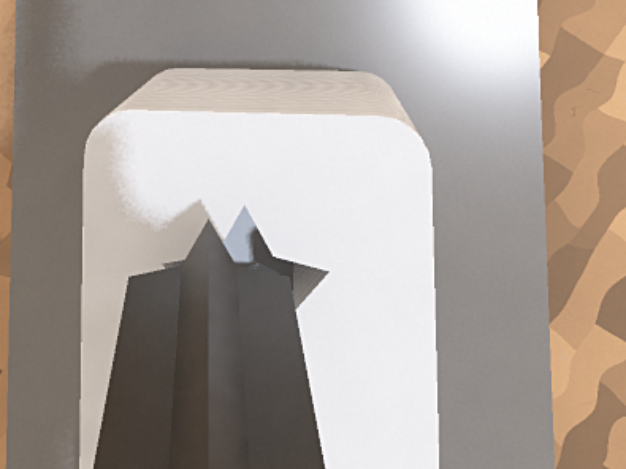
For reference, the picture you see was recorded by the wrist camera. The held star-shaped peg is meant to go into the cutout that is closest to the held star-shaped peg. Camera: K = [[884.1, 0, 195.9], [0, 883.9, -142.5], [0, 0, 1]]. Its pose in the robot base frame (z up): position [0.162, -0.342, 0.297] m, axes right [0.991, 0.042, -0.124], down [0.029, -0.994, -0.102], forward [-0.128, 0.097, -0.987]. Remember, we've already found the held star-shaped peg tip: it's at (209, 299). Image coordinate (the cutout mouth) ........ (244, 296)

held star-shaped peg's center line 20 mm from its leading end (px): (209, 354)
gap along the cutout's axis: 10.4 mm
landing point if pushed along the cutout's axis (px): (214, 281)
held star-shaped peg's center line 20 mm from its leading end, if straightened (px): (197, 341)

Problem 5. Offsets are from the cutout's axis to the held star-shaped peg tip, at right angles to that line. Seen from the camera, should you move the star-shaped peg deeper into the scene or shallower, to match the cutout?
Deeper

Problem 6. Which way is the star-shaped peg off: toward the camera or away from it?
Toward the camera, 1.2 mm.

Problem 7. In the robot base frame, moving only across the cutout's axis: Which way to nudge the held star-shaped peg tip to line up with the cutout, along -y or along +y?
-y

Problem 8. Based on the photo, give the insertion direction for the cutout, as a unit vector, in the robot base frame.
[0.00, 0.00, -1.00]

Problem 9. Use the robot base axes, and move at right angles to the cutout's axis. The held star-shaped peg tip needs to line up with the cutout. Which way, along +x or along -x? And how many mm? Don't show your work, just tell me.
6.8 mm +x

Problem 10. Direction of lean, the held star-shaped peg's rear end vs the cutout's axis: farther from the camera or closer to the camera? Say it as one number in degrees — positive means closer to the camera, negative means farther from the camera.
-5

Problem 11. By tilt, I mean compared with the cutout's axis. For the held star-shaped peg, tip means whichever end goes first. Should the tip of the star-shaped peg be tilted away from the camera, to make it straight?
Yes

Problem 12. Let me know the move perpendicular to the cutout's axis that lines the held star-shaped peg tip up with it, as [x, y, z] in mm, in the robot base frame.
[6.8, -2.6, 0.0]
